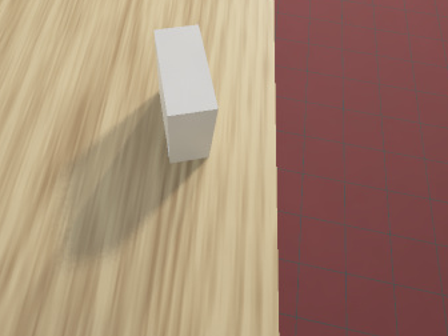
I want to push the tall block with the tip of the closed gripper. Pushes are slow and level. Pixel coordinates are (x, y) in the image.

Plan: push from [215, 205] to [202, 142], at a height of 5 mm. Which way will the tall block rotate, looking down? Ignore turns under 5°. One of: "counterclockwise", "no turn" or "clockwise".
counterclockwise
